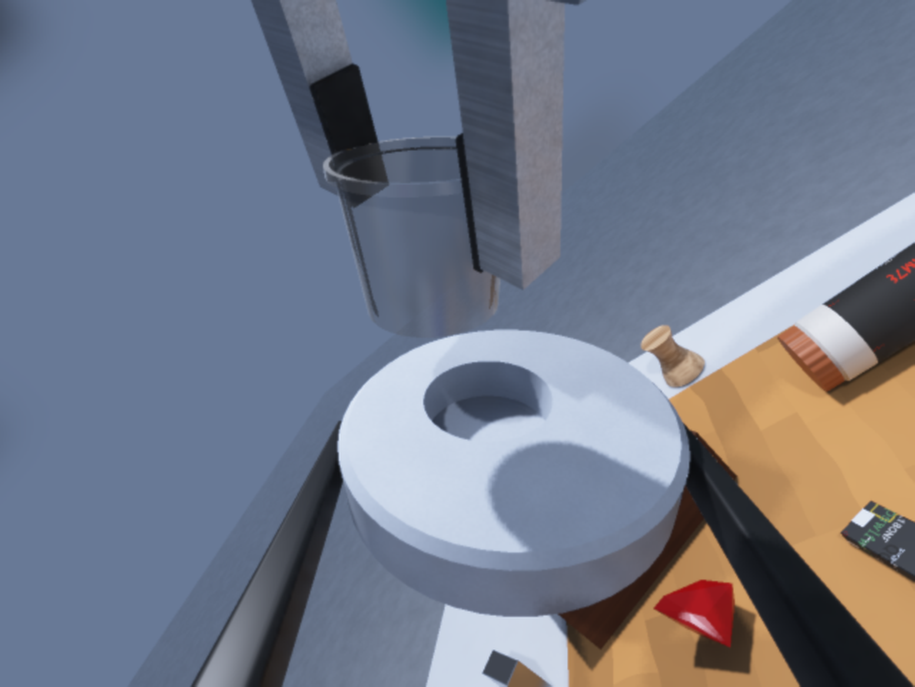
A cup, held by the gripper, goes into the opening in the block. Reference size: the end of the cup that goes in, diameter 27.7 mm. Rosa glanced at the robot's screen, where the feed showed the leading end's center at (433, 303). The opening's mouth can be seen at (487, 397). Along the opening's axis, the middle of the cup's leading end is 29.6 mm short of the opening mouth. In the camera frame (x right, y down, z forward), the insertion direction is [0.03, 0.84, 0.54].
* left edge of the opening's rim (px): (423, 399)
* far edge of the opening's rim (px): (484, 361)
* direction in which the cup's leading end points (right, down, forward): [0.03, 0.84, 0.54]
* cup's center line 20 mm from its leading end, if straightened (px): (426, 212)
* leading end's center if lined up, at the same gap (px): (486, 291)
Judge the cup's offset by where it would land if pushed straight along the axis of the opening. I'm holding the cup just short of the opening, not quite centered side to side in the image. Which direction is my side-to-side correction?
Rightward.
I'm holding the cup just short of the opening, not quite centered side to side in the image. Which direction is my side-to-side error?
Leftward.
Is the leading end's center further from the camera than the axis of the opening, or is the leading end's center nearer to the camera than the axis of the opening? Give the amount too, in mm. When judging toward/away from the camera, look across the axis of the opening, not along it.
5 mm nearer
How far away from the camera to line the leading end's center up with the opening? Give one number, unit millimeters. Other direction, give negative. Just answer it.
5
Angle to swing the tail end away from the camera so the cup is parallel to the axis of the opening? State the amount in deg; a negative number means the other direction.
0
